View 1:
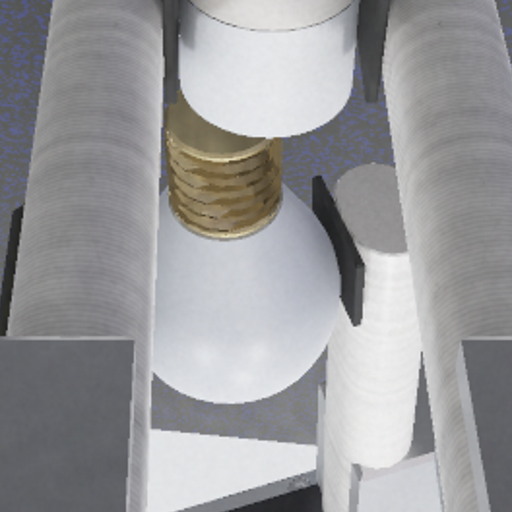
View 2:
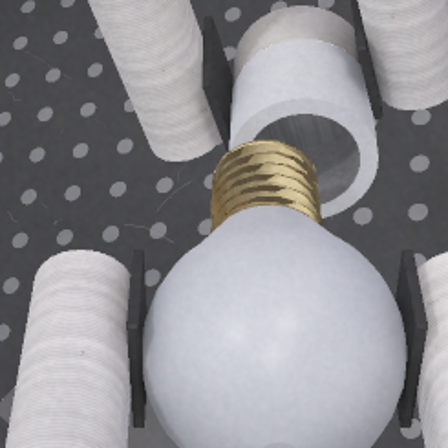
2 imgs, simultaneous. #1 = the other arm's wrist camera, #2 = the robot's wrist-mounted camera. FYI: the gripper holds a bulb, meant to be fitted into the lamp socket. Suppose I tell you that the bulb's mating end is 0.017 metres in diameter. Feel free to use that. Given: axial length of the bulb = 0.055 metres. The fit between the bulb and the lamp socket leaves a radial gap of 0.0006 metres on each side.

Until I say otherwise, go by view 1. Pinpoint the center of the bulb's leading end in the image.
[222, 113]
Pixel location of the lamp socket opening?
[265, 76]
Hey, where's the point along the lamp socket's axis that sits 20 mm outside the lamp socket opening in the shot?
[262, 177]
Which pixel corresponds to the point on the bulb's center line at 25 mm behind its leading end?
[226, 231]
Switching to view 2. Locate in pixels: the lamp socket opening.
[303, 161]
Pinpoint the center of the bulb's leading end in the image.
[264, 180]
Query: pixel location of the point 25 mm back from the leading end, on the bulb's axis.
[269, 288]
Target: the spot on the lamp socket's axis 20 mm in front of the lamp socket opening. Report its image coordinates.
[306, 241]
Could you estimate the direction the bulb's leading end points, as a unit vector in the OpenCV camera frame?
[0.00, -0.65, 0.76]
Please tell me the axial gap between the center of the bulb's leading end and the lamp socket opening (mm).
5.4
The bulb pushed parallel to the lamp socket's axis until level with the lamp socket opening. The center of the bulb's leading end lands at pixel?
[264, 160]
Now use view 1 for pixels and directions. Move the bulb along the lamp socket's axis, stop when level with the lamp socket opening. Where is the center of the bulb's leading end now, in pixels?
[222, 85]
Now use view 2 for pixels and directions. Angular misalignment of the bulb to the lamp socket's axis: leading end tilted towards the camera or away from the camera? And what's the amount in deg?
1 degree towards
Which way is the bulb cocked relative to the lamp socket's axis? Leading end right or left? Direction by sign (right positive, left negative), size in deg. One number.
-2
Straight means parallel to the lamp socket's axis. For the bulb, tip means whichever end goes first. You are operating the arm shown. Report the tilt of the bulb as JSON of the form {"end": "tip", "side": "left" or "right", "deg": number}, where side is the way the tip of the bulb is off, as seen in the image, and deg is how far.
{"end": "tip", "side": "left", "deg": 2}
